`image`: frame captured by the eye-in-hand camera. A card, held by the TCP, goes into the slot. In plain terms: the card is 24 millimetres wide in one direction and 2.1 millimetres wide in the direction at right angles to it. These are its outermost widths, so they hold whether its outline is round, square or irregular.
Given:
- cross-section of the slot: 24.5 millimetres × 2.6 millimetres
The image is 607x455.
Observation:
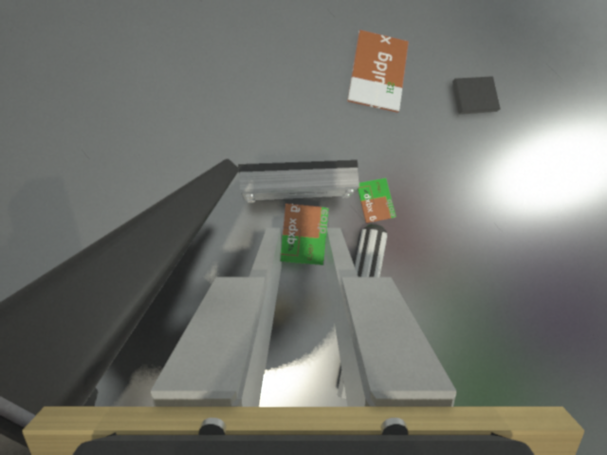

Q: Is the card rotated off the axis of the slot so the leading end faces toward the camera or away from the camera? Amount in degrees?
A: 0°

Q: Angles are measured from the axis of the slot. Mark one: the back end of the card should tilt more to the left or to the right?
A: right

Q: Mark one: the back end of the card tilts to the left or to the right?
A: left

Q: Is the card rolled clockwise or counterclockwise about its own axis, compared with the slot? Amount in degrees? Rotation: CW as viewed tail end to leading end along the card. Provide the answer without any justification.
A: counterclockwise, 6°

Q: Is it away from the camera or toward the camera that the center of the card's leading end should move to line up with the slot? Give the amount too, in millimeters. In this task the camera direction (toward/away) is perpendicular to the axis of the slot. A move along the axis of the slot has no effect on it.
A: Unclear from this view: somewhere between 25.0 mm away and 37.0 mm away. A closer look or another angle would help.

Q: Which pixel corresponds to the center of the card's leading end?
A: (307, 206)

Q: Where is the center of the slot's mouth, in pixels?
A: (307, 193)

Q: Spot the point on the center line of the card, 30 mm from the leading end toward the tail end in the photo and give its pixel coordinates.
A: (302, 259)

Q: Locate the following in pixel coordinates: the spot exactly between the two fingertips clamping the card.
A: (303, 247)

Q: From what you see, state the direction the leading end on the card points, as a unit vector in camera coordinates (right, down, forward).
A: [0.09, -0.99, 0.13]

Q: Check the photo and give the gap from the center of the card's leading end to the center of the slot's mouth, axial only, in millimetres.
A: 14.5 mm

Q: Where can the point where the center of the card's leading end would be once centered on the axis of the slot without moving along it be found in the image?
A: (309, 215)

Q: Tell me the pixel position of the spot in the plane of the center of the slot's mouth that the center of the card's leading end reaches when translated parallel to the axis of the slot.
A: (305, 181)

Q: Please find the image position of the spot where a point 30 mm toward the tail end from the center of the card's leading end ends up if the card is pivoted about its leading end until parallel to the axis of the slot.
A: (311, 259)
